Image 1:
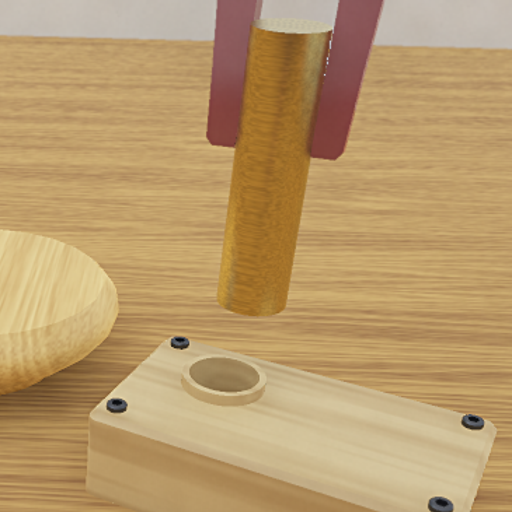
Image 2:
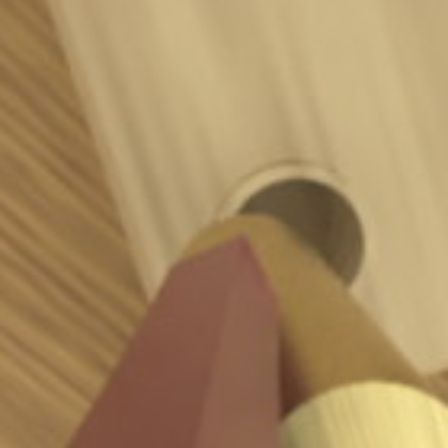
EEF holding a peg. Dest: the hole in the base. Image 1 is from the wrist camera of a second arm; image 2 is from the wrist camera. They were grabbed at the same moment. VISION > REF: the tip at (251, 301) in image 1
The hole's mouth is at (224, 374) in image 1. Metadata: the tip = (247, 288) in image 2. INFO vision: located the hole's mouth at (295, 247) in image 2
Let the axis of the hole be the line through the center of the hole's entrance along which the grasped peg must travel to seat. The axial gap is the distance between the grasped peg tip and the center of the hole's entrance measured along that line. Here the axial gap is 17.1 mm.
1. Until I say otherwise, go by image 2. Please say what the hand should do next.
Move the peg 8.2 mm to the right and 0.7 mm toward the top of the picture. Then guide it straight in.
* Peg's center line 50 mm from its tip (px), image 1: (281, 89)
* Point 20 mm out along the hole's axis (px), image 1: (234, 300)
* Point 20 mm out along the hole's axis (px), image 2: (325, 284)
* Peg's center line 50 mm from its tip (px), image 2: (332, 437)
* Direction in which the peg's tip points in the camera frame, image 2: [-0.20, -0.19, 0.96]
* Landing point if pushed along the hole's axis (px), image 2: (229, 255)
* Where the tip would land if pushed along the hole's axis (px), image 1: (242, 362)
